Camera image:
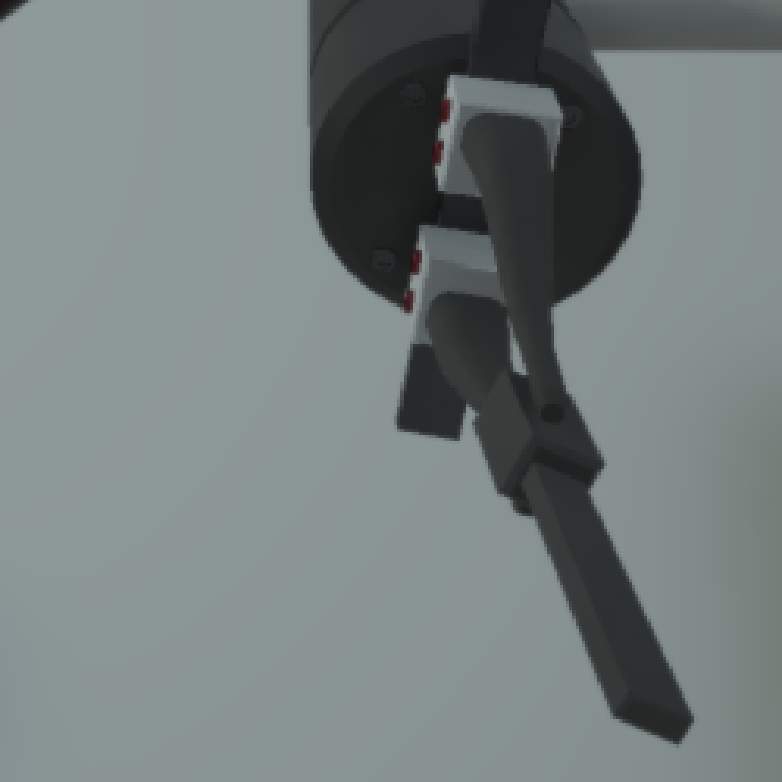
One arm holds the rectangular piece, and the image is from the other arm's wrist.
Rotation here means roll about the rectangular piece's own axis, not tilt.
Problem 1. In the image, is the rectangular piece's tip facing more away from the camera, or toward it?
toward
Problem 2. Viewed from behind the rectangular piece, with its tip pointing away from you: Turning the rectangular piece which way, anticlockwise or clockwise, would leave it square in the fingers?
clockwise
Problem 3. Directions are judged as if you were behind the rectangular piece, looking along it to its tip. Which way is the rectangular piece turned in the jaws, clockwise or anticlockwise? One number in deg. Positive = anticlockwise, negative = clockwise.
16
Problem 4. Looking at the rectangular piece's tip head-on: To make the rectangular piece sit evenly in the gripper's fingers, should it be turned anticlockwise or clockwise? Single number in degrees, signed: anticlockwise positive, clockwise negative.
16
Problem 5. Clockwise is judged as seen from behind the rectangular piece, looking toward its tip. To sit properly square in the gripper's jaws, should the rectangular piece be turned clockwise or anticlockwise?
clockwise
